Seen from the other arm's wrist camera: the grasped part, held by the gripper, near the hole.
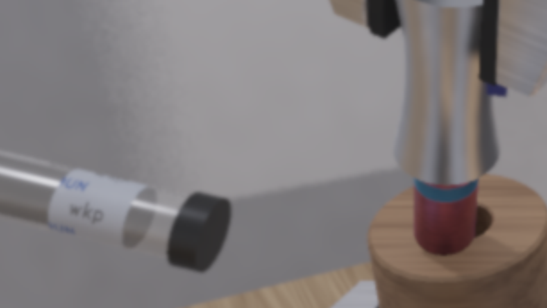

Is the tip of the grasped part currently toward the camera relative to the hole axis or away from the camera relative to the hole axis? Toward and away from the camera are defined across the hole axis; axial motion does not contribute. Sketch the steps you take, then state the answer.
Leading end at (444, 233), hole at (459, 220)
Gap along the axis ≈ 0.8 mm
Pushed straight in, it lands at (445, 239)
Its miss has a component of 16.7 px toward the camera
Scale that way ≈ 5.29 px/mm
Offset = 16.7 / 5.29 = 3.2 mm
Answer: Toward

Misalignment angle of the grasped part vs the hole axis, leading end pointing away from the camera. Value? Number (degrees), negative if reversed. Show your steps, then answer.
If it were straight, the grasped part would be seen about 54° from end-on
It's seen about 42° from end-on
Its back end leans 54 - 42 = 12° toward the camera, so its leading end points away from the camera
Answer: 12

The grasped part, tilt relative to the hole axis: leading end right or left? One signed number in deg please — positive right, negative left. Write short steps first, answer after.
Leading end at (444, 233)
20 mm back along its center line: (448, 94)
If it were straight, that would be at (423, 71)
The difference has a component of 21.9 px right
At about 10.42 px/mm, that's 21.9 / 10.42 = 2.1 mm
Its back end leans asin(2.1 / 20) = 6° that way, so its leading end points left
Answer: -6

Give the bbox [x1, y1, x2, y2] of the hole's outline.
[426, 202, 492, 240]

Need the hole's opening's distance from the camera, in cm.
11.3 cm

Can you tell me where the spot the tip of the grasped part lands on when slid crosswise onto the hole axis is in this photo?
(458, 214)
